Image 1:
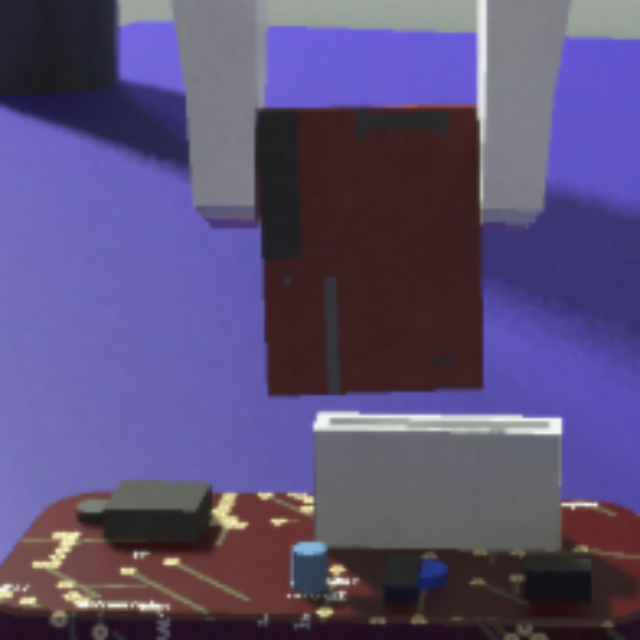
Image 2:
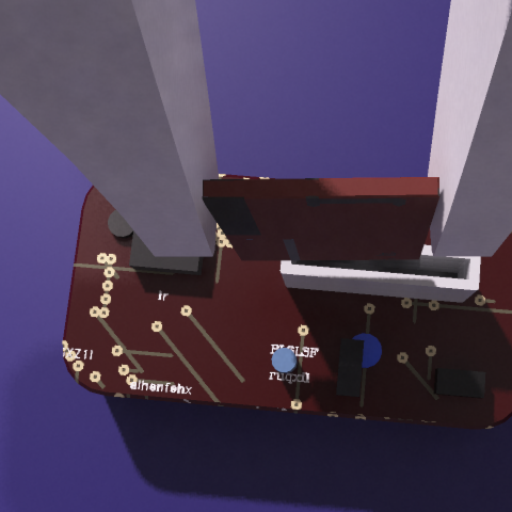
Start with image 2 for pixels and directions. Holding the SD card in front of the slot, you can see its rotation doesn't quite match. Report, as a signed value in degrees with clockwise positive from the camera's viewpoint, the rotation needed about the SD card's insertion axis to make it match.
+5 degrees
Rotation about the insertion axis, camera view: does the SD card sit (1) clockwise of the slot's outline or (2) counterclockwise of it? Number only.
2
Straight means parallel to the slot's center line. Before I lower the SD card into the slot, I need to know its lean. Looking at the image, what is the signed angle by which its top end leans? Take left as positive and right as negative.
2°
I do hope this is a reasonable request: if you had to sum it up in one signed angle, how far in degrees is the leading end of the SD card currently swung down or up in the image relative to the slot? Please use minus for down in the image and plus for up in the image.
-2°
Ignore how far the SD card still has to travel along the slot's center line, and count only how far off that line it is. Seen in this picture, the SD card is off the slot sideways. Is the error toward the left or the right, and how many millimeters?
Toward the left, 7.0 mm
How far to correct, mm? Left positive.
-7.0 mm
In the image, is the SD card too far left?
Yes
